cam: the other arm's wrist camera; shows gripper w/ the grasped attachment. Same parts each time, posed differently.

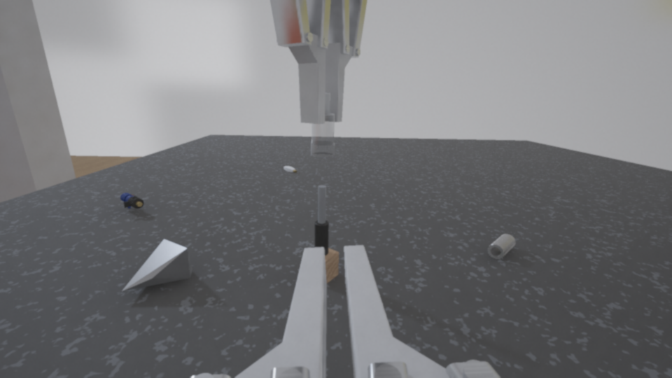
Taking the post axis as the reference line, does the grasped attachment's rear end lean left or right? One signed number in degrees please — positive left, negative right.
-1

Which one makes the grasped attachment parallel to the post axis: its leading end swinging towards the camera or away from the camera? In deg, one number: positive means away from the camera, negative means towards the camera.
-4
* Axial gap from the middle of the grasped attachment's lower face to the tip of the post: 22.6 mm

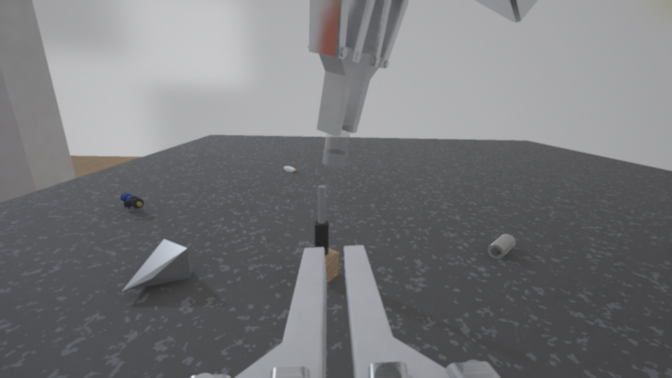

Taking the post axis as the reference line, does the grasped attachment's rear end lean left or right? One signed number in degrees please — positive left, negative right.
-6

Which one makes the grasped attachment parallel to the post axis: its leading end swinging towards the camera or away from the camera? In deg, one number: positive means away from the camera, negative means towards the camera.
-4
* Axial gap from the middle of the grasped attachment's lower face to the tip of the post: 17.6 mm

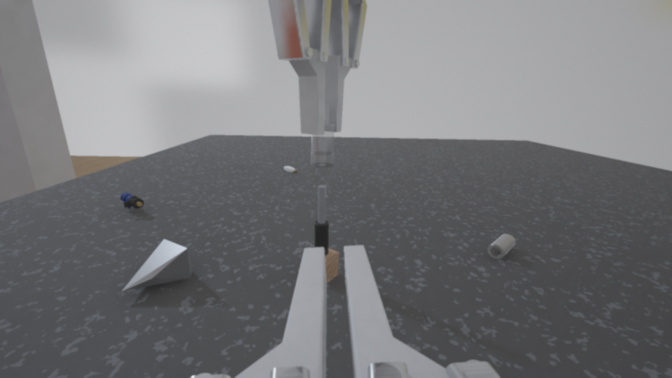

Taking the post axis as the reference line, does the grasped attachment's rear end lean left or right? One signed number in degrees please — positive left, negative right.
0

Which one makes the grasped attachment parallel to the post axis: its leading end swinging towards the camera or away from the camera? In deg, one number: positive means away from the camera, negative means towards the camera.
0
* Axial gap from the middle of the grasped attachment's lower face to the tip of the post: 15.6 mm

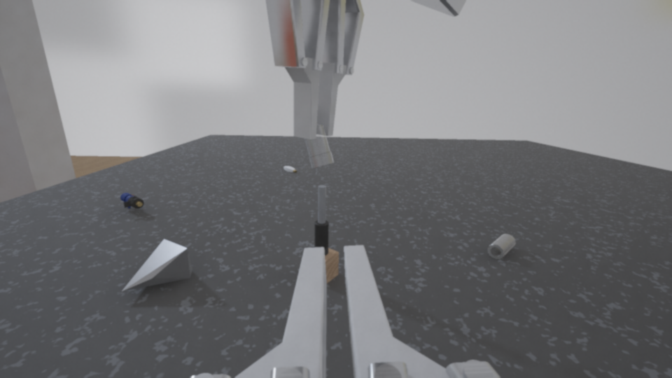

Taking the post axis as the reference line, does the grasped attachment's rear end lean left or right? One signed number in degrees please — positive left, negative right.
16

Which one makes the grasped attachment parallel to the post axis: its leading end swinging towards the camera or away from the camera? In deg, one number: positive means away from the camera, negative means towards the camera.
14
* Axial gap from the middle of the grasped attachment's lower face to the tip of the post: 14.1 mm

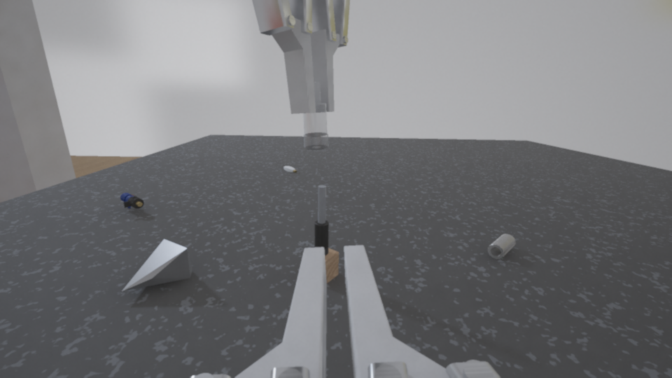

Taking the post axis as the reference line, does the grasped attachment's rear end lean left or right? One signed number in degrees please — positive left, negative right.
3

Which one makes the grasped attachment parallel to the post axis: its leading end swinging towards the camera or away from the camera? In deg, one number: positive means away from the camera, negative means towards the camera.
-3
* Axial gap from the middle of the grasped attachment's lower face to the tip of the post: 28.9 mm

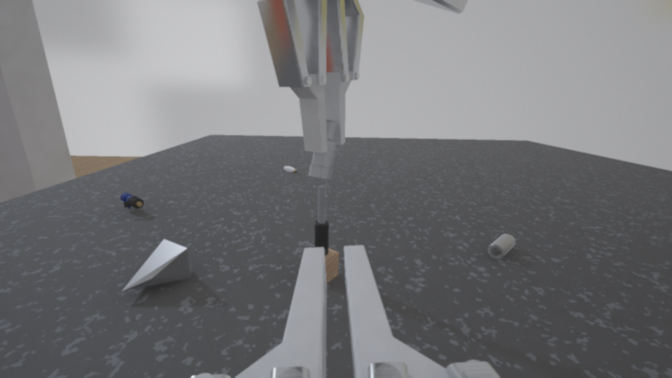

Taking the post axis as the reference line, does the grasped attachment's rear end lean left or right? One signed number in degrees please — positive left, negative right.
-10

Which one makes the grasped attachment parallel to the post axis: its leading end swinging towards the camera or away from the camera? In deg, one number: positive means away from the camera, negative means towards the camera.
16
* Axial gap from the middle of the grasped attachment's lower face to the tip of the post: 6.1 mm

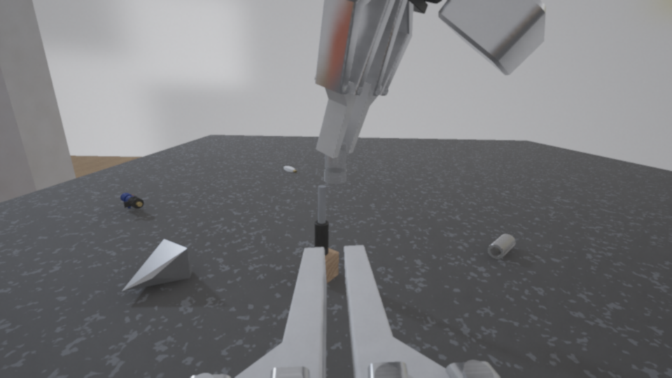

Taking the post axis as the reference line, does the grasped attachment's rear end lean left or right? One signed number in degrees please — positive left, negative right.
0

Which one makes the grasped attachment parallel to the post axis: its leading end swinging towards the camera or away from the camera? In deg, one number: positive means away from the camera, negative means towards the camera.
0
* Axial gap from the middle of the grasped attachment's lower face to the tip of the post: 2.6 mm

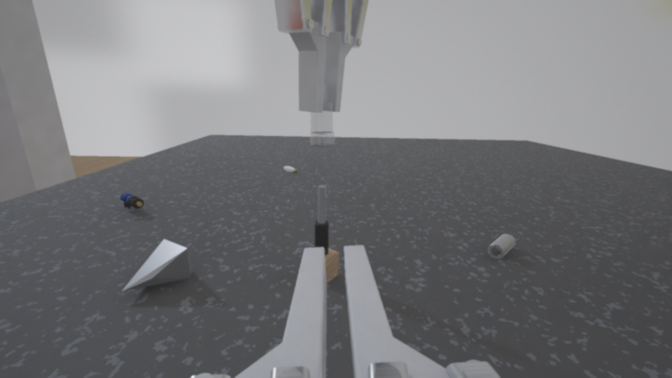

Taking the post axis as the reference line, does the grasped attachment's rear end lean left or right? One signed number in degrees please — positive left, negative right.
3

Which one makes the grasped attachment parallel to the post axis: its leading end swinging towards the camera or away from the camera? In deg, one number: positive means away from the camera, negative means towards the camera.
2
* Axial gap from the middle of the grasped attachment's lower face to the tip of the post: 29.6 mm
